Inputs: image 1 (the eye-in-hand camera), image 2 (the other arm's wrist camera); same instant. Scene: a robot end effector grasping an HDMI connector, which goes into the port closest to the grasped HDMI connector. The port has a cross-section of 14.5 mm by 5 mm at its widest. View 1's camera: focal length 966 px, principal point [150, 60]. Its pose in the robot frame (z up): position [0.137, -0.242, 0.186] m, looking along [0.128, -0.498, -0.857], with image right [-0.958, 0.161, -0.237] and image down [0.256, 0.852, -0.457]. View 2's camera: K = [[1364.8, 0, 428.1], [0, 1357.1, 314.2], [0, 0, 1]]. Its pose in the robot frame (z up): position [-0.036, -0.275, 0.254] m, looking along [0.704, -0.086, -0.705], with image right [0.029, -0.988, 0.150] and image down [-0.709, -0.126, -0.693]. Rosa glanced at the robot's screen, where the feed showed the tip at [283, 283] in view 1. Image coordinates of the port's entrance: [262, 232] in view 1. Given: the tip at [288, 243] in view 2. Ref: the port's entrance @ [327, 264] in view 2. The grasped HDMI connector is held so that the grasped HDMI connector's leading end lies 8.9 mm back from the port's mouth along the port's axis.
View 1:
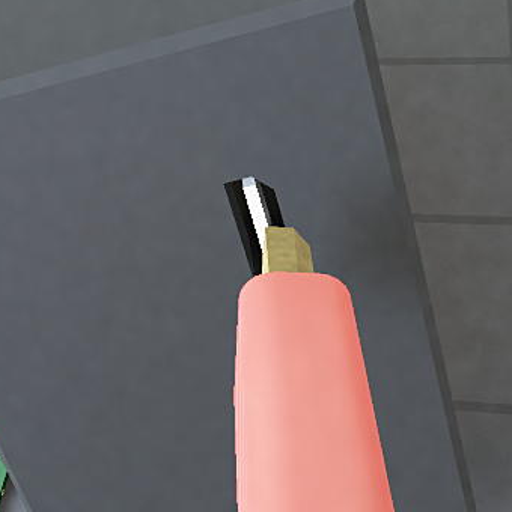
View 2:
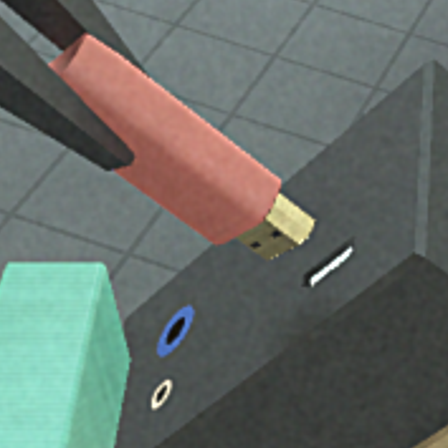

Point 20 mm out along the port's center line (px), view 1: [284, 363]
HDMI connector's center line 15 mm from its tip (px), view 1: [295, 393]
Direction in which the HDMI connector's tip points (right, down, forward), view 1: [0.06, -0.43, 0.90]
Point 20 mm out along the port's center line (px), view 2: [240, 204]
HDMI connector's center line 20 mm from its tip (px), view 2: [199, 177]
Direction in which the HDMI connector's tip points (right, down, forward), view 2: [0.71, 0.54, 0.45]
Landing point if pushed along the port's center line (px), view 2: [326, 269]
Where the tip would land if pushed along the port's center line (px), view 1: [273, 231]
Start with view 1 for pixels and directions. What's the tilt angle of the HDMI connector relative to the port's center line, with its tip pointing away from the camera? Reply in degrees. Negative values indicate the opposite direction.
+1
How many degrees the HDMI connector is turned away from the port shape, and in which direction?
17° clockwise
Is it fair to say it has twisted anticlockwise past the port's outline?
No
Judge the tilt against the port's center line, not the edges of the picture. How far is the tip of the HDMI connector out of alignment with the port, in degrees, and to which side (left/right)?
3 degrees, right
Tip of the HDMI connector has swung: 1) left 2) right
2
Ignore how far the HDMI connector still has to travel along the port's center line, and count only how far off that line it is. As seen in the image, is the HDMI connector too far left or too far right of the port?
Too far right
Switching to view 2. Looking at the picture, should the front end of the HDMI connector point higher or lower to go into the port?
higher
